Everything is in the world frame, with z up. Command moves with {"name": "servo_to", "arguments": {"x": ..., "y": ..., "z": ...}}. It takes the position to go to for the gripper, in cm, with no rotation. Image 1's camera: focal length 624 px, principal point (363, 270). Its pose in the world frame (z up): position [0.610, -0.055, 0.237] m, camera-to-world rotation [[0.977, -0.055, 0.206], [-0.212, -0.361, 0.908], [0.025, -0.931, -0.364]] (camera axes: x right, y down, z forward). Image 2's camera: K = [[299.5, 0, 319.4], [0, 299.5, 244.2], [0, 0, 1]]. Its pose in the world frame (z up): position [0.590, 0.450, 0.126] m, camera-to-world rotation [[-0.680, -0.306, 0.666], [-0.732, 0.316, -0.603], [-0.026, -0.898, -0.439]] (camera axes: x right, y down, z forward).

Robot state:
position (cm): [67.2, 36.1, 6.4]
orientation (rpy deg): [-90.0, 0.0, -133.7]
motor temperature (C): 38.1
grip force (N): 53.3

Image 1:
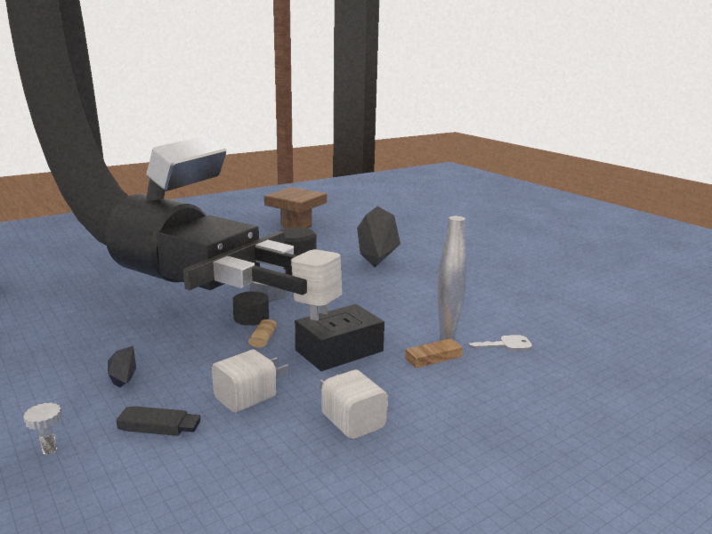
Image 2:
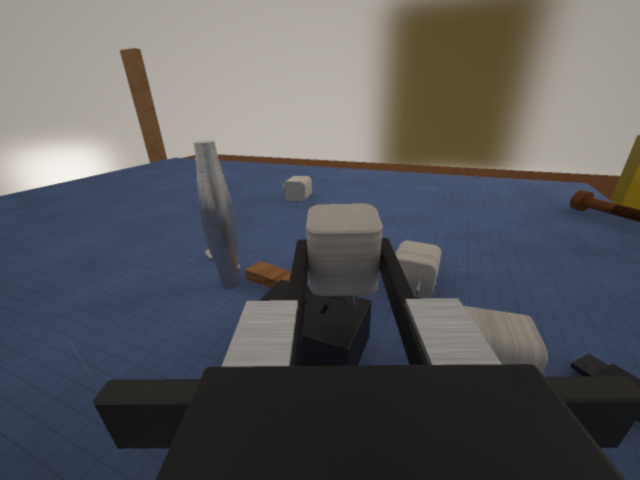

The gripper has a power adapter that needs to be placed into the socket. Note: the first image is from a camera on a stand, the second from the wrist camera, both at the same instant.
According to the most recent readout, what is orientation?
[-90.0, 0.0, -133.7]
